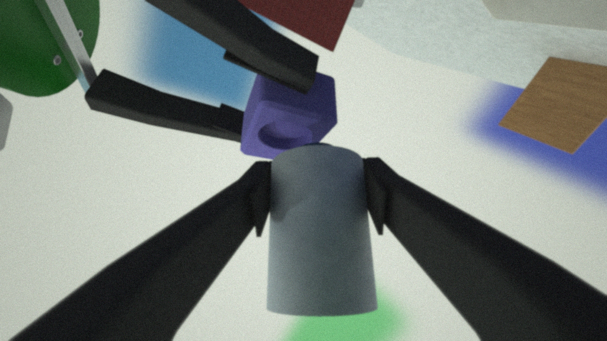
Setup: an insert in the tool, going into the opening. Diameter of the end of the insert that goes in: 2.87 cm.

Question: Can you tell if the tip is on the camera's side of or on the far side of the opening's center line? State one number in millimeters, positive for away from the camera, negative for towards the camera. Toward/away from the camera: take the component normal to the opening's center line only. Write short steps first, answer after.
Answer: Tip at (316, 151), opening at (285, 137)
Gap along the axis ≈ 11.7 mm
Pushed straight in, it lands at (315, 131)
Its miss has a component of 5.4 px towards the camera
Scale that way ≈ 1.0 px/mm
Offset = 5.4 / 1.0 = 5.4 mm
So: -5.4

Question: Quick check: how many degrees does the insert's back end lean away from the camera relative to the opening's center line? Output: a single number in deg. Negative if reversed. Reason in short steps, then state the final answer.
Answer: If it were straight, the insert would be seen about 62° from end-on
It's seen about 64° from end-on
Its back end leans 64 - 62 = 2° away from the camera, so its tip points towards the camera
So: +2

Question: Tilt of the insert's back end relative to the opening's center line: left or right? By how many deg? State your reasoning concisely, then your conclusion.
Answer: Tip at (316, 151)
50 mm back along its center line: (319, 254)
If it were straight, that would be at (319, 254)
The difference has a component of 1.0 px right
At about 2.3 px/mm, that's 1.0 / 2.3 = 0.4 mm
Its back end leans asin(0.4 / 50) = 0° that way
So: 0°

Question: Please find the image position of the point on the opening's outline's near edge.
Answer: (283, 121)

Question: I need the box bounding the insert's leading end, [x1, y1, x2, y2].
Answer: [296, 142, 336, 159]

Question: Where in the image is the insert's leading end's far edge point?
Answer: (315, 159)

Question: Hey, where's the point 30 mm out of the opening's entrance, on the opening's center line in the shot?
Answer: (284, 189)

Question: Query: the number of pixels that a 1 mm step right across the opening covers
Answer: 1.8

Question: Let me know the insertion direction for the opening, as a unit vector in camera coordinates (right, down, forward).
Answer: [0.00, -0.92, 0.38]

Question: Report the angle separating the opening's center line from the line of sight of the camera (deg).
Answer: 59

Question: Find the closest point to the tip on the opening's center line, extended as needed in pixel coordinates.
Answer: (284, 156)
